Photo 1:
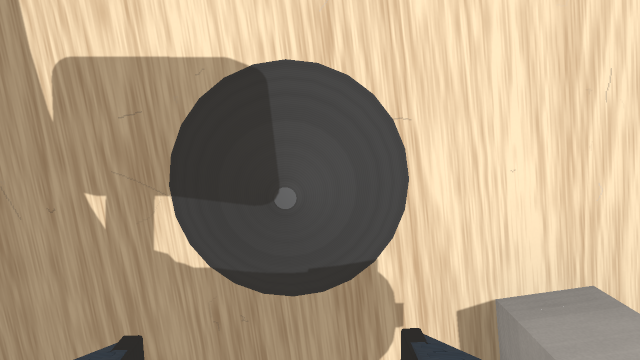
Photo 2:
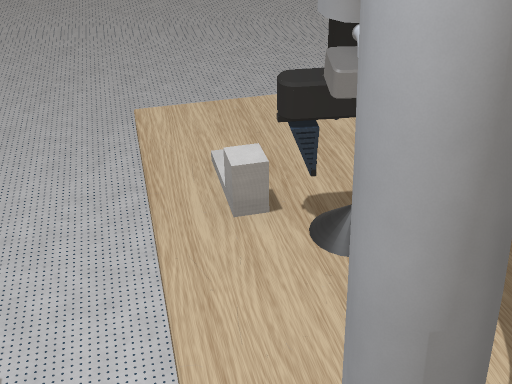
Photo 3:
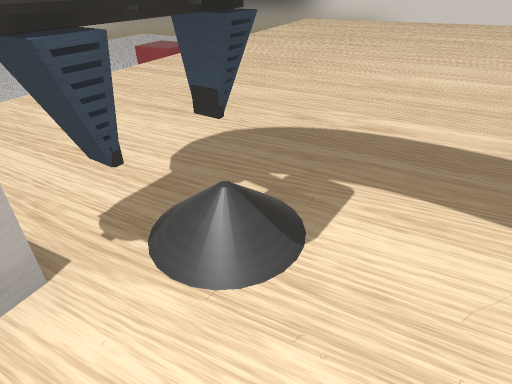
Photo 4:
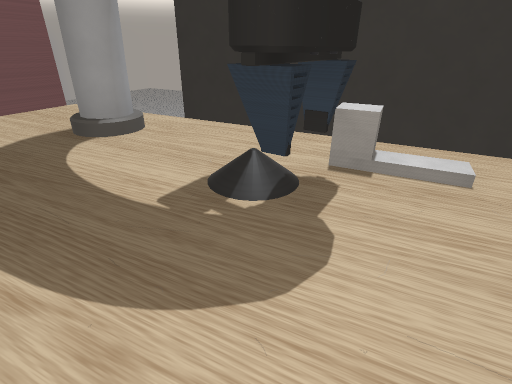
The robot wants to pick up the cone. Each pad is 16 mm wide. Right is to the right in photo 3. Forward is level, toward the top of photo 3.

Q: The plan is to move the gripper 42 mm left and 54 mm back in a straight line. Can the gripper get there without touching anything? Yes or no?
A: No
